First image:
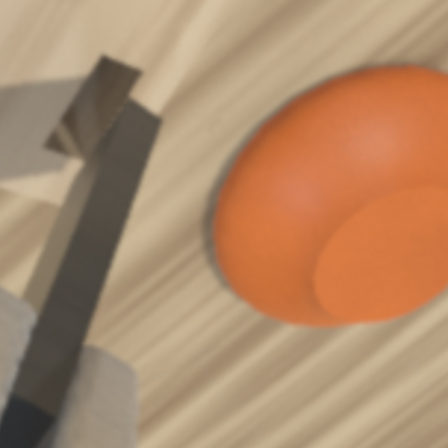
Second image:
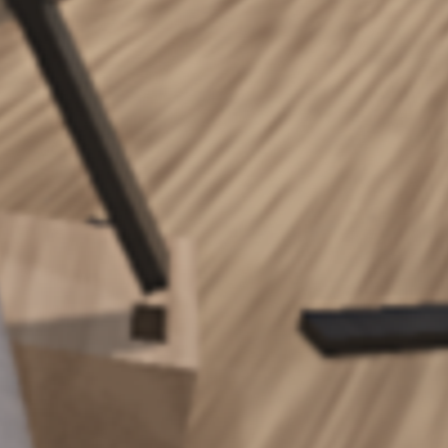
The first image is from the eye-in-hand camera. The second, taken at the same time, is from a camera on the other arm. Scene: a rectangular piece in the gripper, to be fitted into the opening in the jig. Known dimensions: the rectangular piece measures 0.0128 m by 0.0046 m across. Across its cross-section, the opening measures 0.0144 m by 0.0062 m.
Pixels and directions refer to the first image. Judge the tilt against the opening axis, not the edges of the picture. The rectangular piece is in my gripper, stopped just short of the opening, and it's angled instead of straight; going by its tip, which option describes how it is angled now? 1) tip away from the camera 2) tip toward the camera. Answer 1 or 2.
1

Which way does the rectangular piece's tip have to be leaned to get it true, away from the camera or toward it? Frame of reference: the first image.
Toward

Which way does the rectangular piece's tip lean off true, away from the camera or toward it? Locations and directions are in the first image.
Away

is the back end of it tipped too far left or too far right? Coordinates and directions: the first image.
left

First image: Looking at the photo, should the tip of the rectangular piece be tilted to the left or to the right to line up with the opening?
To the left.
